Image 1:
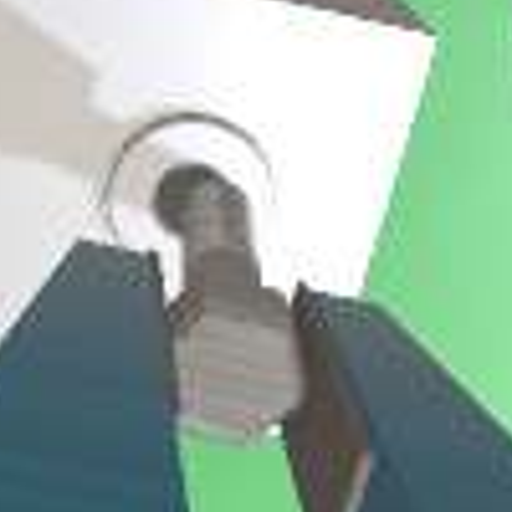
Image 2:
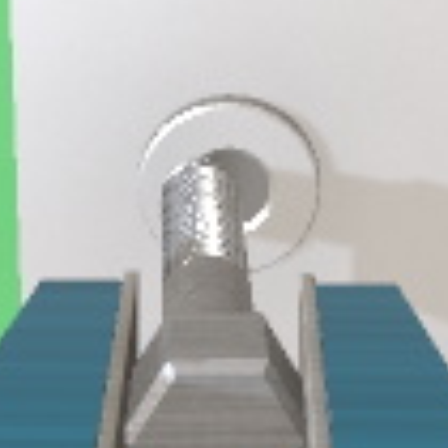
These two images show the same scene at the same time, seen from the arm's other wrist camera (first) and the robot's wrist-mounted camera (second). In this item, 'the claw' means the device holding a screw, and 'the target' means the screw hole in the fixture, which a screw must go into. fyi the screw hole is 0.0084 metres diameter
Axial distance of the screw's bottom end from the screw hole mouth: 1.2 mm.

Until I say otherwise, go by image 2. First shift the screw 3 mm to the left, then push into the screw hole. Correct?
Not yet. That move goes the wrong way. Swing the screw's tail end 3 degrees to the left, pivoting on its tip. Move the screw 3 mm to the right. Then push it straight in.
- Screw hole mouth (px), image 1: (191, 201)
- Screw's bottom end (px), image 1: (217, 213)
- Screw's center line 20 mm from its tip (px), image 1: (221, 281)
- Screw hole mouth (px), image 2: (228, 191)
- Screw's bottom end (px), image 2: (199, 194)
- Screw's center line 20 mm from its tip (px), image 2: (206, 293)
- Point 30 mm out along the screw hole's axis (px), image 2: (227, 349)
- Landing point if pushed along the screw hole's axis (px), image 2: (199, 189)
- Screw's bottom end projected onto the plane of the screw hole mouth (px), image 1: (216, 209)
